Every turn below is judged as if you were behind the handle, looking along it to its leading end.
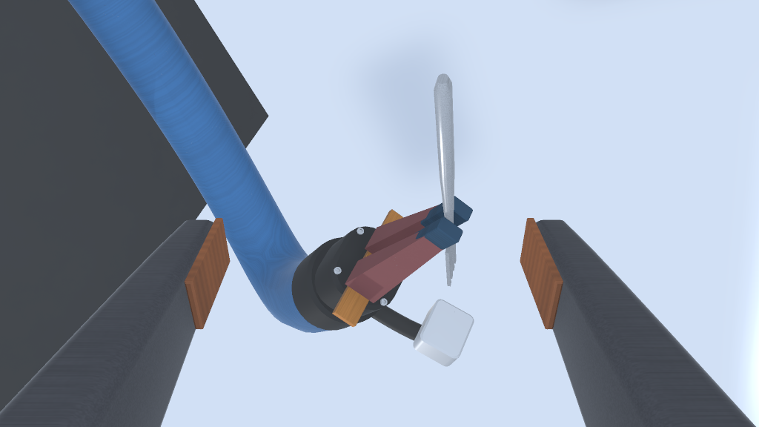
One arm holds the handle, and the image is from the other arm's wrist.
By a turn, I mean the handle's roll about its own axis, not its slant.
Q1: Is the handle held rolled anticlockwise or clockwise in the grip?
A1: clockwise
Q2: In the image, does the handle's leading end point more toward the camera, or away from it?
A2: toward
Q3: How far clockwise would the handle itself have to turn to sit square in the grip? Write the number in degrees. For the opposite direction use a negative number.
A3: -10
